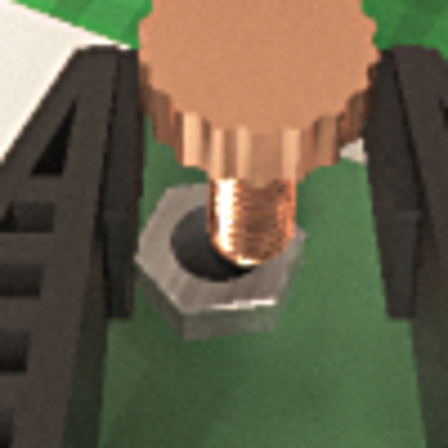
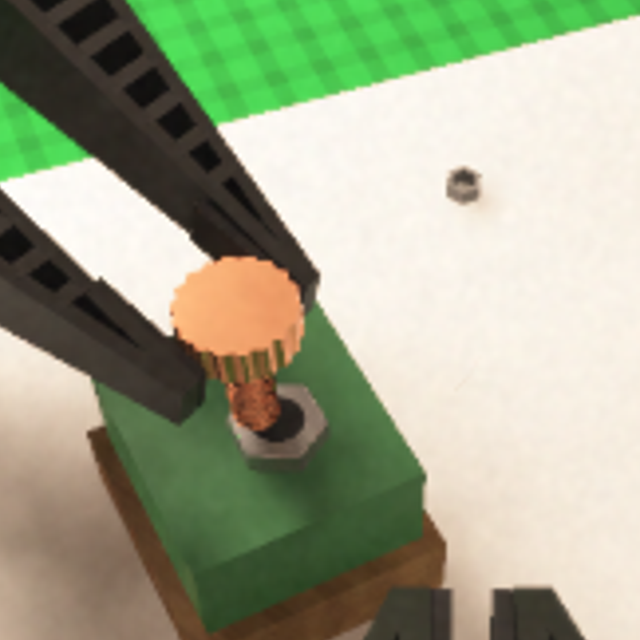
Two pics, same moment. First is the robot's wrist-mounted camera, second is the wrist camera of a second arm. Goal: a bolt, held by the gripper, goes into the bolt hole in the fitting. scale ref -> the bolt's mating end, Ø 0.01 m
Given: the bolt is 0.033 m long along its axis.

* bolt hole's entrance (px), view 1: (218, 241)
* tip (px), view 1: (250, 230)
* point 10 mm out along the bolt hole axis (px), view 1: (218, 188)
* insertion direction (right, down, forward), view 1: [0.00, 0.74, 0.68]
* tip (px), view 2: (256, 411)
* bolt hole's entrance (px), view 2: (277, 419)
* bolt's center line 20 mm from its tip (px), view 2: (244, 350)
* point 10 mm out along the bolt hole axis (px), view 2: (274, 391)
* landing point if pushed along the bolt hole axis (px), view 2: (258, 425)
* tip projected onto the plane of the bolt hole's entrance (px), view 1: (250, 255)
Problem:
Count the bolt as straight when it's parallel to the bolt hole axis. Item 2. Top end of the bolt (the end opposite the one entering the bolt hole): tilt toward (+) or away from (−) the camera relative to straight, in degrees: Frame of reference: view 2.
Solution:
-1.6°
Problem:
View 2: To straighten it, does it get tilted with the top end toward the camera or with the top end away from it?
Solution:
Top toward
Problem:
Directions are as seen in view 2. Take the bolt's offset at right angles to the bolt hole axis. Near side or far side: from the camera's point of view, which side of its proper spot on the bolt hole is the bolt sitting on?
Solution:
Near side
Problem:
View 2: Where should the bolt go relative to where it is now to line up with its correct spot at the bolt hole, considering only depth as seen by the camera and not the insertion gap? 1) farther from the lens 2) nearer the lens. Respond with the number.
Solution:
1
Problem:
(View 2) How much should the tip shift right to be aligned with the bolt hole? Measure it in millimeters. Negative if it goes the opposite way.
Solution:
4.1
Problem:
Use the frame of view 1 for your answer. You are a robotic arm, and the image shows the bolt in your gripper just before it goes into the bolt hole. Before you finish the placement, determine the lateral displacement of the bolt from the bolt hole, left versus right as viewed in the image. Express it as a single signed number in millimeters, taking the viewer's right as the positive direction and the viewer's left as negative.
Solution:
+3.7 mm
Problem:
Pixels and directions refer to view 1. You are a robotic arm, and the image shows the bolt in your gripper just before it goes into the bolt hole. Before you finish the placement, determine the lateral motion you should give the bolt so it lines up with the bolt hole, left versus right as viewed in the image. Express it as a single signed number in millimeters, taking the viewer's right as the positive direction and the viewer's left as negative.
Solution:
-3.7 mm
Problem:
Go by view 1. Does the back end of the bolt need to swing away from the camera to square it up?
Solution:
Yes
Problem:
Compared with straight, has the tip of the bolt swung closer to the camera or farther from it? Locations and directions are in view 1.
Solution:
farther
